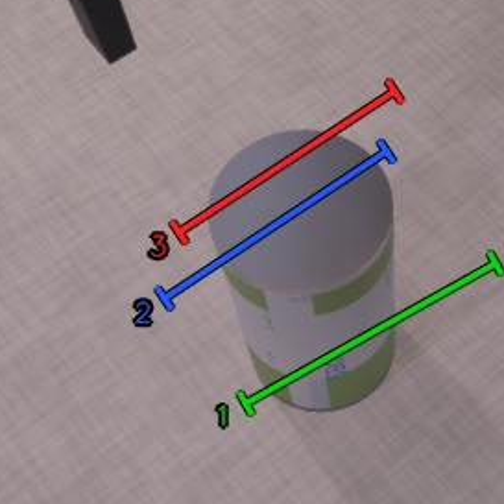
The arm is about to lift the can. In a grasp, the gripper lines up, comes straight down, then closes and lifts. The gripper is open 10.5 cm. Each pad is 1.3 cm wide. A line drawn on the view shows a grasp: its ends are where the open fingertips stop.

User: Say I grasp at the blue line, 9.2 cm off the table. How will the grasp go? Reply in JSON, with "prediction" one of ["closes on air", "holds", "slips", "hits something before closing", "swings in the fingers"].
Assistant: {"prediction": "holds"}
